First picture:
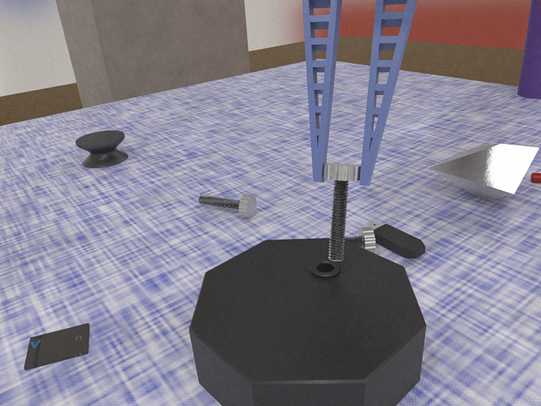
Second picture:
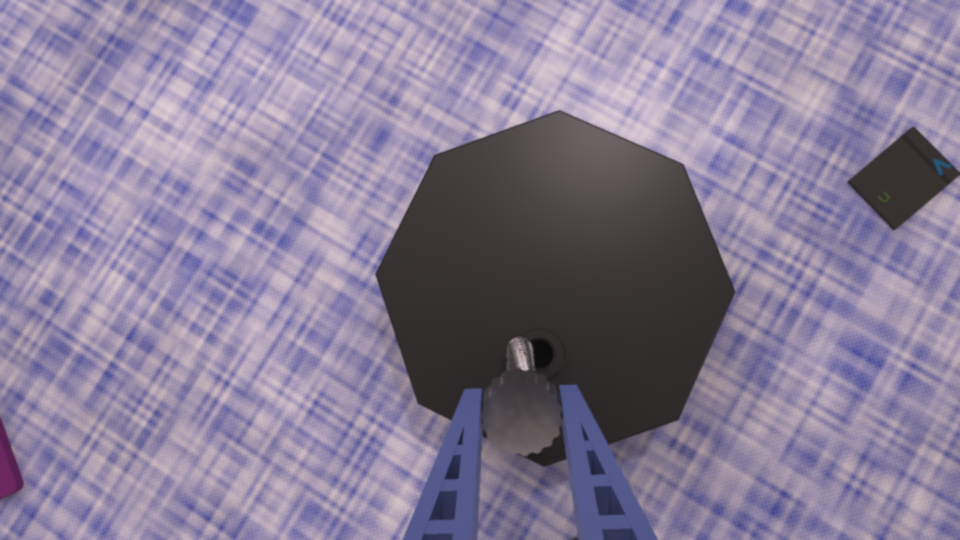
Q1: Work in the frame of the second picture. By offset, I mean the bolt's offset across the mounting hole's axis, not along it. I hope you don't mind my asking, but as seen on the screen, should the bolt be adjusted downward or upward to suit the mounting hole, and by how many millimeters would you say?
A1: Downward, 1.6 mm
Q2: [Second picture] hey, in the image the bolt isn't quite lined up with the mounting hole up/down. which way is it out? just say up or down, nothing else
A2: up
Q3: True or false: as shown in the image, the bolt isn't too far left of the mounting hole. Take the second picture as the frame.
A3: False
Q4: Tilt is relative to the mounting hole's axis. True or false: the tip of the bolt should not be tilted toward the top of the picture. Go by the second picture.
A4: True
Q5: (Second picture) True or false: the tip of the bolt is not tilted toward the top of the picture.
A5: False
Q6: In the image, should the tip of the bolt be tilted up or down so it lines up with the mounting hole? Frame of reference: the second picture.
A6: down
